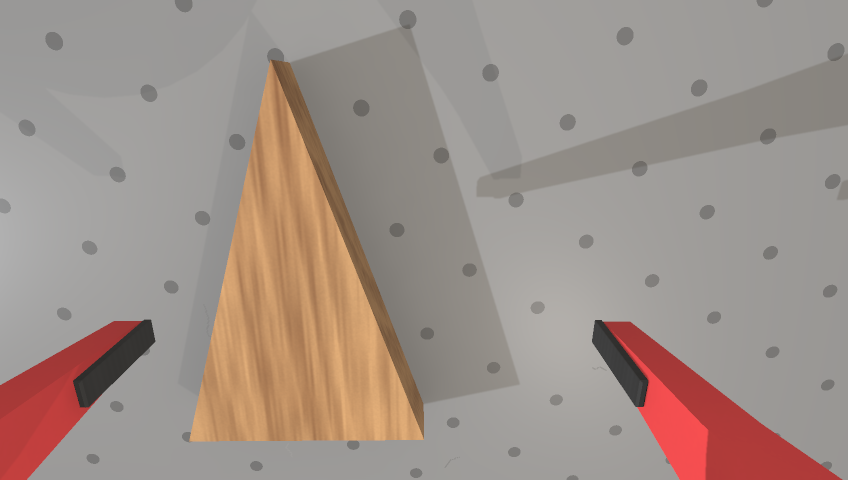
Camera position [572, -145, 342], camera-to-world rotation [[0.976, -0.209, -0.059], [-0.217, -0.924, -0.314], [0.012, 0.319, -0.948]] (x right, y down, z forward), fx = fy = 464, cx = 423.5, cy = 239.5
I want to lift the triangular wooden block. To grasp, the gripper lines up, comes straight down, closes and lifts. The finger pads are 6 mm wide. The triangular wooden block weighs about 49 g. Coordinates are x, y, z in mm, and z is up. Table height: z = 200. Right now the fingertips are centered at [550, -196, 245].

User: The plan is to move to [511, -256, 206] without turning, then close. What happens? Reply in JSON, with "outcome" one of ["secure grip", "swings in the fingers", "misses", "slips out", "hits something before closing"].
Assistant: {"outcome": "misses"}
